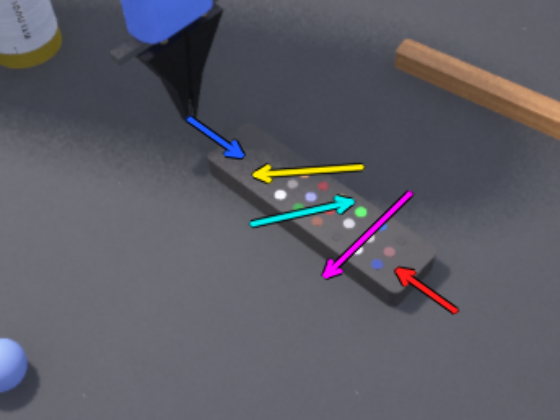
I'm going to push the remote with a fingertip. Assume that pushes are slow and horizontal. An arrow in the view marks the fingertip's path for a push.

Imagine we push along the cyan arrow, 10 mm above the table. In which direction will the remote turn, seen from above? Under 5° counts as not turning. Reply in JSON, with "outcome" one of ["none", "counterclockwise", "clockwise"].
{"outcome": "none"}
